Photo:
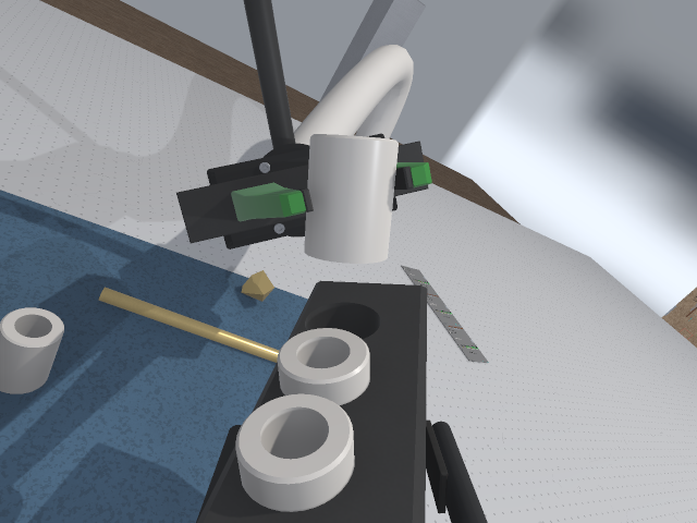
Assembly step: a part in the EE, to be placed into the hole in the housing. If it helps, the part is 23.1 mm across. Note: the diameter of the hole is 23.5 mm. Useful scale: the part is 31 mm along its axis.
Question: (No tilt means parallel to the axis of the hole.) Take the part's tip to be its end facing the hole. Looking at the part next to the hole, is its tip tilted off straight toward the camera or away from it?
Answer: Its tip is tilted off toward the camera.
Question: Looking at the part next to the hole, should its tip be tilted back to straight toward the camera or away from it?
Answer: Its tip should be tilted back away from the camera.
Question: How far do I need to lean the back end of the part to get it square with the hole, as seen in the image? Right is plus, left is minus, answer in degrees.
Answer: -6°
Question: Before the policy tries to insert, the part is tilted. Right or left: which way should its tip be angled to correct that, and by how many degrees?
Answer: Right, 6 degrees
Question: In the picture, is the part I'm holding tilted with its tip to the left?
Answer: Yes
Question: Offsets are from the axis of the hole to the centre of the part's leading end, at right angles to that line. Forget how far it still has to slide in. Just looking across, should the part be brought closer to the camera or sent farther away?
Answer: farther away
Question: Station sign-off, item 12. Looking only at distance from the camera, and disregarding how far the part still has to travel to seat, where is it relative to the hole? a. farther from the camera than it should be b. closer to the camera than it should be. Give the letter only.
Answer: b
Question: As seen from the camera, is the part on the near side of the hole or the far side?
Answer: near
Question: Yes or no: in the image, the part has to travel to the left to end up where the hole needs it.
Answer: Yes
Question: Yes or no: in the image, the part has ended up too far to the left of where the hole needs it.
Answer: No
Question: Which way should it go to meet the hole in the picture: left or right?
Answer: Left
